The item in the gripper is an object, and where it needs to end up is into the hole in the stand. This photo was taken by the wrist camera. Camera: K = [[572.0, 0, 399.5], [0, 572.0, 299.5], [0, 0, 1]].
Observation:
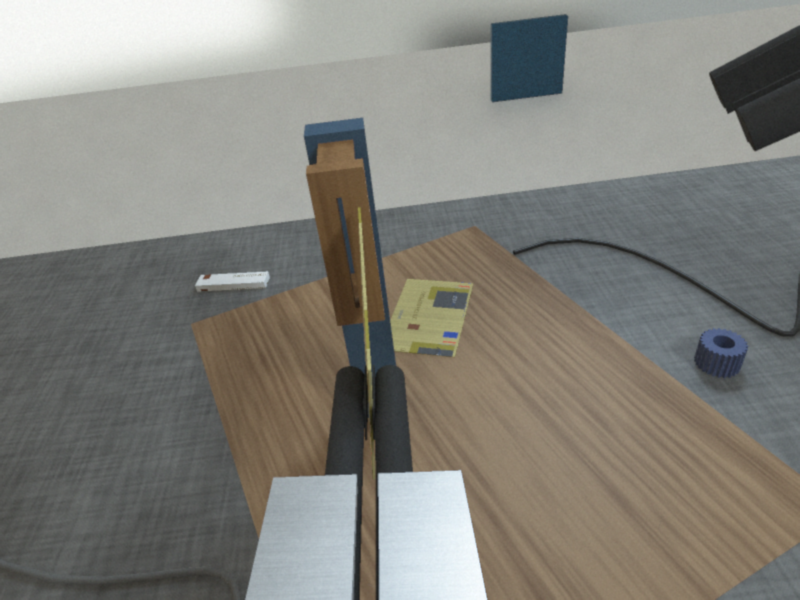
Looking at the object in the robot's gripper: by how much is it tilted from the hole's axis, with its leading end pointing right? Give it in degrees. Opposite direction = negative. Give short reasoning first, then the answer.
Leading end at [361, 262]
50 mm back along its center line: [366, 347]
If it were straight, that would be at [366, 340]
The difference has a component of 0.1 px left
At about 2.85 px/mm, that's 0.1 / 2.85 = 0.0 mm
Its rear end leans asin(0.0 / 50) = 0° that way
Answer: 0
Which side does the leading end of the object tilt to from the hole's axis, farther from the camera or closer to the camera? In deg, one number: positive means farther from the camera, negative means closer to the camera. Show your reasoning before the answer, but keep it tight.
If it were straight, the object would be seen about 33° from end-on
It's seen about 36° from end-on
Its rear end leans 36 - 33 = 3° farther from the camera, so its leading end points closer to the camera
Answer: -3
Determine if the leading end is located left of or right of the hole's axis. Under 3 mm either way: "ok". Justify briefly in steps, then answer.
Leading end at [361, 262], hole at [349, 256]
Gap along the axis ≈ 4.0 mm
Pushed straight in, it lands at [361, 257]
Its miss has a component of 12.3 px right
Scale that way ≈ 2.36 px/mm
Offset = 12.3 / 2.36 = 5.2 mm
Answer: right
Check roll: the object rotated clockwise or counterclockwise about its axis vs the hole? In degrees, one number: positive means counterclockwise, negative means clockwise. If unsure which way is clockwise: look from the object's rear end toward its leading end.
-5
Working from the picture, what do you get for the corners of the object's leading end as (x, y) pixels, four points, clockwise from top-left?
[358, 210], [360, 210], [364, 308], [362, 308]
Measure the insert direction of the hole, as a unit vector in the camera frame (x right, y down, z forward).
[-0.09, -0.60, 0.80]
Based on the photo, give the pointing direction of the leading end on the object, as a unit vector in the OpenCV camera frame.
[-0.09, -0.64, 0.76]
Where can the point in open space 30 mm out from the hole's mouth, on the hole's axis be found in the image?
[350, 298]
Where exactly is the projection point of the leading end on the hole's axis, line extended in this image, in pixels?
[349, 261]
